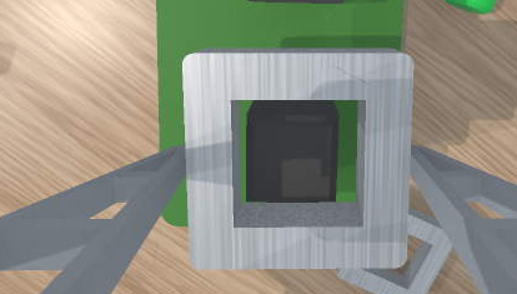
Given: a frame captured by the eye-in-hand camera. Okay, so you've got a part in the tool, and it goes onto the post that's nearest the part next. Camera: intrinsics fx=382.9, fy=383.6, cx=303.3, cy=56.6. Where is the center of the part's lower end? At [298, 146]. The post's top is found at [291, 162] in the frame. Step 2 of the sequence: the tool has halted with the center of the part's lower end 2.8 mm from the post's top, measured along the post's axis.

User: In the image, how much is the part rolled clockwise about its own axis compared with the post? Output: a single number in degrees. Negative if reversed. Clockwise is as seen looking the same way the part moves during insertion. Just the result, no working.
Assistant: -1
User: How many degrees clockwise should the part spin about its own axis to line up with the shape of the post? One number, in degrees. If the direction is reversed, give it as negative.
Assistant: 1
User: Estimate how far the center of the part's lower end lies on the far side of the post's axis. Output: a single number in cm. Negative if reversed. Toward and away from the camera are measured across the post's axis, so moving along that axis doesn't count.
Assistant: -0.52
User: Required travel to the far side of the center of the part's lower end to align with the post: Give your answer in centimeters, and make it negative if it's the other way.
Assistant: 0.52
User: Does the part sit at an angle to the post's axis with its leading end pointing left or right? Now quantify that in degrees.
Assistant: 0 degrees
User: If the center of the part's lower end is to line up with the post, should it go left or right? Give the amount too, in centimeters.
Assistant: left, 0.15 cm
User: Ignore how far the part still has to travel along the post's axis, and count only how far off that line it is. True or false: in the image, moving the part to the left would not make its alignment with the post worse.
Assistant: True
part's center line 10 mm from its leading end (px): [298, 163]
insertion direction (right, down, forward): [-0.01, -0.13, 0.99]
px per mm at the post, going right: 4.0
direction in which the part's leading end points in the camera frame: [-0.01, -0.12, 0.99]
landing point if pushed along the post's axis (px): [298, 142]
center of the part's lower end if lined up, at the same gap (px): [291, 167]
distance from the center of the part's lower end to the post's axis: 0.55 cm
